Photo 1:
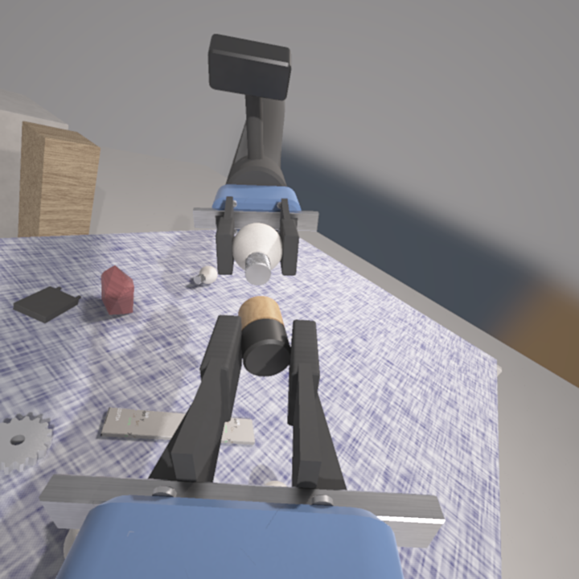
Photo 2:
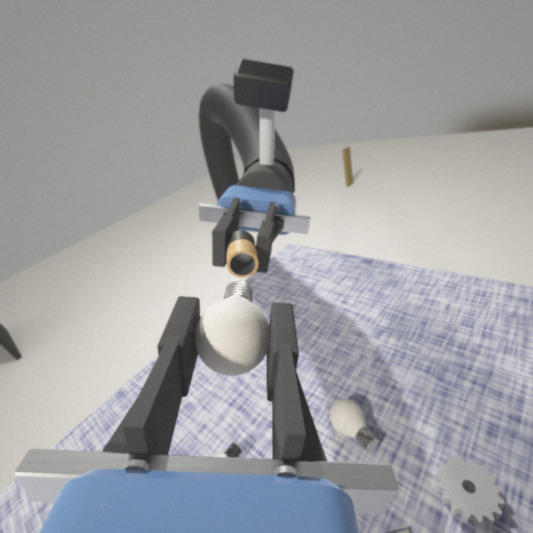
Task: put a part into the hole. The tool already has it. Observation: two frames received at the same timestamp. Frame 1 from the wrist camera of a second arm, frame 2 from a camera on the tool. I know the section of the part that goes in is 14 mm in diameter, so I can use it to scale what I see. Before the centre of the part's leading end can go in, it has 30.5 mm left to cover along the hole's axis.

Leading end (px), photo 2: (239, 291)
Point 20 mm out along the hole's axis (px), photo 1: (254, 289)
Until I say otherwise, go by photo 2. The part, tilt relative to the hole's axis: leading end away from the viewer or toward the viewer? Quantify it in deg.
1 deg away
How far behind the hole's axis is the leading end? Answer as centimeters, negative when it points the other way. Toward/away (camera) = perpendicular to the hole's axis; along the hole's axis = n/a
-0.3
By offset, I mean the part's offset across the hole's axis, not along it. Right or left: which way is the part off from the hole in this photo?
It's off to the left.
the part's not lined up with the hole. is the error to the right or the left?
to the left
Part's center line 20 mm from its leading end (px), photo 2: (235, 317)
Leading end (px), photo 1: (258, 274)
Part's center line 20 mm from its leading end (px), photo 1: (257, 257)
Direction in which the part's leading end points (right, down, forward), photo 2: [0.00, -0.50, 0.87]
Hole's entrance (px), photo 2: (242, 264)
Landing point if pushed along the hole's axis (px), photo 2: (238, 260)
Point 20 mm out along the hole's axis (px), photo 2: (243, 283)
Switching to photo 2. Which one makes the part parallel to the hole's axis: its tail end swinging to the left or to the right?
Right
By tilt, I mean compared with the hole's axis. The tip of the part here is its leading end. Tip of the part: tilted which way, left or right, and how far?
6° to the right
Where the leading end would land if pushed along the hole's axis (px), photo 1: (265, 308)
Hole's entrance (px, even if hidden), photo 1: (259, 313)
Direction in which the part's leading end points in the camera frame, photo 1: [0.09, 0.53, -0.84]
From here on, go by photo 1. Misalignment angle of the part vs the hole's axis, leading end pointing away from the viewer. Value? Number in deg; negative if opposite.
-1
